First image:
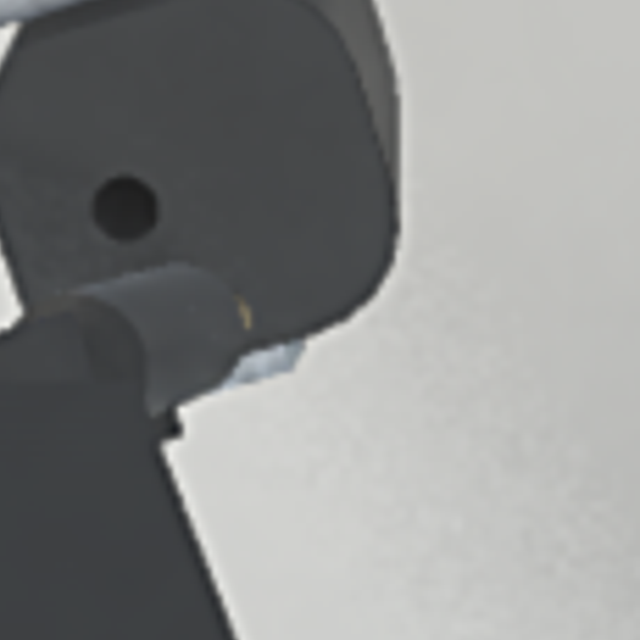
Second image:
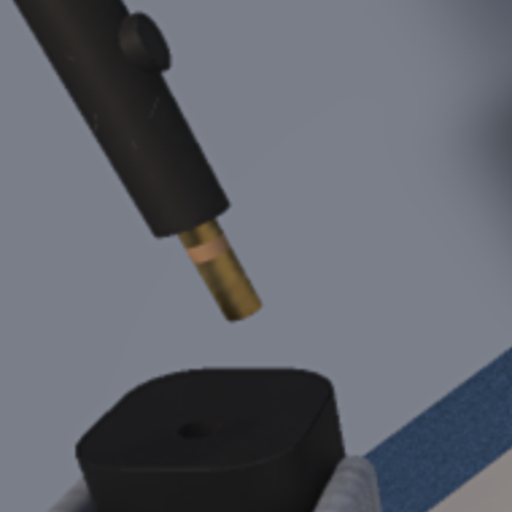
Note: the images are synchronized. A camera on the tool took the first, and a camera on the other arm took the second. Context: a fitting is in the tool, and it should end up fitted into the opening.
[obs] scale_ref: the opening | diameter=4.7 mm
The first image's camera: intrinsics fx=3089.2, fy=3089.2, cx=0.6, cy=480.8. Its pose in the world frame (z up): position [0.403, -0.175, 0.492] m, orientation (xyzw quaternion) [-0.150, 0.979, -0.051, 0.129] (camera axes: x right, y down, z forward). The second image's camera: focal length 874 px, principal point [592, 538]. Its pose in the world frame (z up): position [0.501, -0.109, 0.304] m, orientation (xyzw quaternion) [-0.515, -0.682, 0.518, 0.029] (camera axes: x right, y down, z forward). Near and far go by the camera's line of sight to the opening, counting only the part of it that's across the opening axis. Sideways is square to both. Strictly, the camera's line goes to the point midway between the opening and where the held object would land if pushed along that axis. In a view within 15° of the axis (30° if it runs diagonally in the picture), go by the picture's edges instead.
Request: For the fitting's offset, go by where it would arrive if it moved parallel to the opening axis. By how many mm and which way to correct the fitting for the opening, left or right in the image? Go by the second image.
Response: 8 mm left
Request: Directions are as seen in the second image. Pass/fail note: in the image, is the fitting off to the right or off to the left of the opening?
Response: Off to the right
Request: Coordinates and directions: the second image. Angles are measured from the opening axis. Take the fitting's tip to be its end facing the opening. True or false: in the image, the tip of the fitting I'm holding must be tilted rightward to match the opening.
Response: False
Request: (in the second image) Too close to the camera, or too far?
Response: Too far.
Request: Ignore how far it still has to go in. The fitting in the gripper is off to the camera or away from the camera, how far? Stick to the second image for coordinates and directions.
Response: Away from the camera, 2 mm.
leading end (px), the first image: [216, 319]
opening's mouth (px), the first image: [125, 209]
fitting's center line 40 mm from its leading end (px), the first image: [53, 377]
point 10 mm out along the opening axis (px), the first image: [113, 251]
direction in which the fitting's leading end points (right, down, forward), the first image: [0.28, -0.13, 0.95]
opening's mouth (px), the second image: [200, 428]
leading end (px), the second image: [244, 312]
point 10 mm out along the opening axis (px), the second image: [176, 344]
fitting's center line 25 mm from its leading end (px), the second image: [108, 70]
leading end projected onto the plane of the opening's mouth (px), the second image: [266, 408]
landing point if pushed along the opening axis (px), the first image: [225, 266]
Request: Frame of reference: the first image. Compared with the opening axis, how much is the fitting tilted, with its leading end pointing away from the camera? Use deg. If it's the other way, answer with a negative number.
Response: 11
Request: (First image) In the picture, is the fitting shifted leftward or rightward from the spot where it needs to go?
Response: It's shifted rightward.
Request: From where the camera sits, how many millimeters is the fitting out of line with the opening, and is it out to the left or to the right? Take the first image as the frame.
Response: 8 mm, to the right
